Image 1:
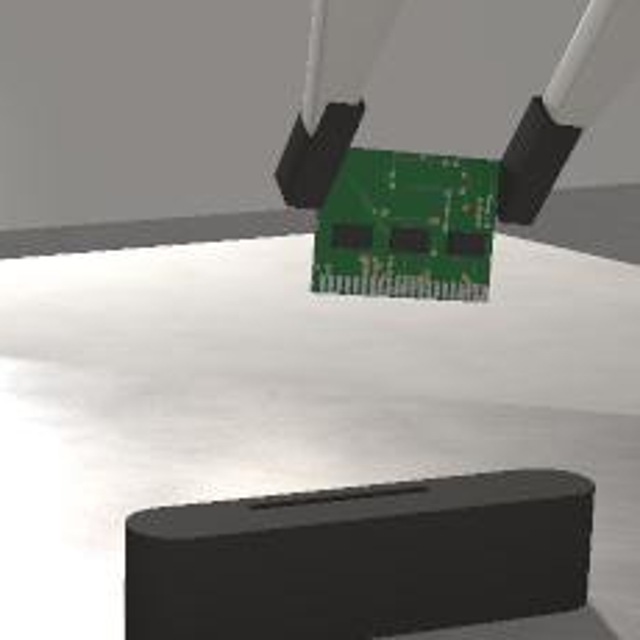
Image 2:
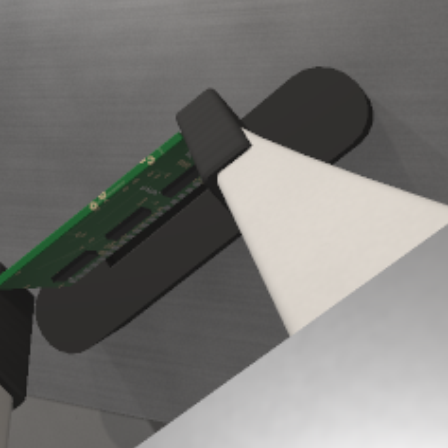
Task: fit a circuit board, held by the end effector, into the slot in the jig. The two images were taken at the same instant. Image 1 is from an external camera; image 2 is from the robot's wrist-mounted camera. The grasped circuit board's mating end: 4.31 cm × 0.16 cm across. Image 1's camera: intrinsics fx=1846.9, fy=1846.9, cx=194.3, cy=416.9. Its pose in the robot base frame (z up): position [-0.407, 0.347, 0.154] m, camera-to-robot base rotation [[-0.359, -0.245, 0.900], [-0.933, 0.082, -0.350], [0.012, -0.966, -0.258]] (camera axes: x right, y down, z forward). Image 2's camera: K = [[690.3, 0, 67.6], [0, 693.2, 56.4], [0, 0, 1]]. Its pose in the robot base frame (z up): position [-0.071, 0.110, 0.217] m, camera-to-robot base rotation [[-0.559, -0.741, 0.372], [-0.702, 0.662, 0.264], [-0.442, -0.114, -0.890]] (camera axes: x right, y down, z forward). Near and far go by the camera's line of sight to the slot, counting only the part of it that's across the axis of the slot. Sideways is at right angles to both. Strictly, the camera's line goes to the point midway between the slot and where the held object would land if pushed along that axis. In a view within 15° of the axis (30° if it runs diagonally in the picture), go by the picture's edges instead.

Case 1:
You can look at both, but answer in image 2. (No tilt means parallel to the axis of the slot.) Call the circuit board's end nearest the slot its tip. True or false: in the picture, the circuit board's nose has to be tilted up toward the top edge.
True
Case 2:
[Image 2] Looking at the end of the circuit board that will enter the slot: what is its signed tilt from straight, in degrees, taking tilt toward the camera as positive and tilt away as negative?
-3°
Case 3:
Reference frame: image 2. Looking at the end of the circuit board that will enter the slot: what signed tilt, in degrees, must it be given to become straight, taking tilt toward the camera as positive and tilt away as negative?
3°
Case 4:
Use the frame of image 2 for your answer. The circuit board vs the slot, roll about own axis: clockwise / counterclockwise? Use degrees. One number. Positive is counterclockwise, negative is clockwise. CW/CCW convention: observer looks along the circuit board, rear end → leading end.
0
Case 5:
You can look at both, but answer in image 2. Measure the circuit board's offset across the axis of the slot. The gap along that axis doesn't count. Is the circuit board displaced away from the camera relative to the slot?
No
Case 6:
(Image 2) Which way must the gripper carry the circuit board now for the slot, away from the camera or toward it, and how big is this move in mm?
Away from the camera, 11.4 mm.
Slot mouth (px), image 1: [341, 497]
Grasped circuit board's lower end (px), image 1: [400, 297]
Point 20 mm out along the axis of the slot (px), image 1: [344, 412]
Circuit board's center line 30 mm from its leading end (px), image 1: [412, 160]
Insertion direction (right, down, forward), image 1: [-0.01, 0.97, 0.26]
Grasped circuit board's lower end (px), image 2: [144, 223]
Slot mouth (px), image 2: [164, 216]
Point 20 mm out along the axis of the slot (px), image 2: [139, 223]
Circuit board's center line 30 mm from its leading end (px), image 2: [88, 213]
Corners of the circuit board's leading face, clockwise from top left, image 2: [67, 279], [220, 159], [225, 165], [71, 286]
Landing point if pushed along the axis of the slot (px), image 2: [202, 206]
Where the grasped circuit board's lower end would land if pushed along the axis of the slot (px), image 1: [392, 499]
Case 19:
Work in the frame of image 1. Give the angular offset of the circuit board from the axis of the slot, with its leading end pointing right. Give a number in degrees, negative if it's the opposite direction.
-3
